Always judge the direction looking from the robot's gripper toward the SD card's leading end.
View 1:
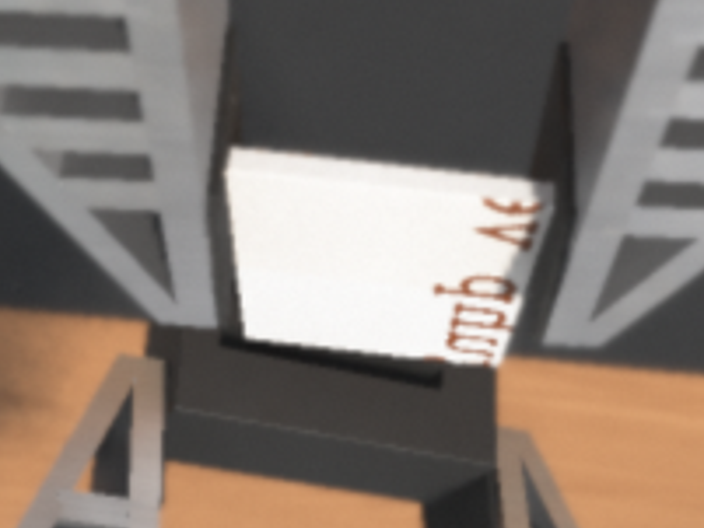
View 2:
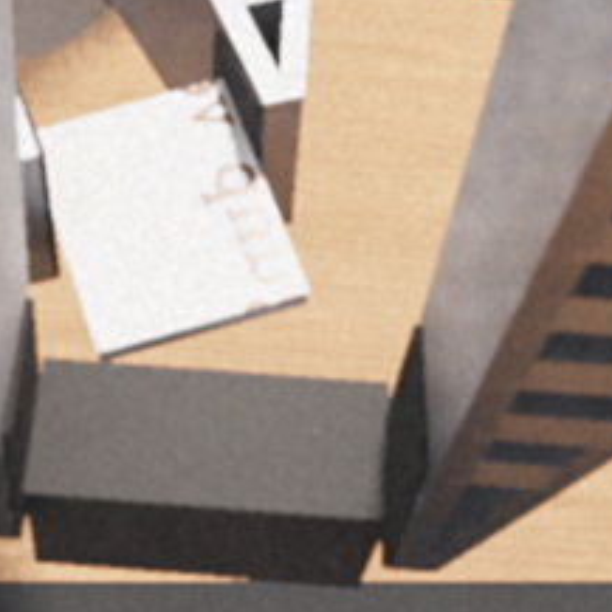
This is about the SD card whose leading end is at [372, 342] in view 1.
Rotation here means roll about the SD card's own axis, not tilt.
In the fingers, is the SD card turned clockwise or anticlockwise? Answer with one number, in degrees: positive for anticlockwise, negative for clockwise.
-4
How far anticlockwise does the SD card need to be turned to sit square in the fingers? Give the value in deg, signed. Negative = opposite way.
4
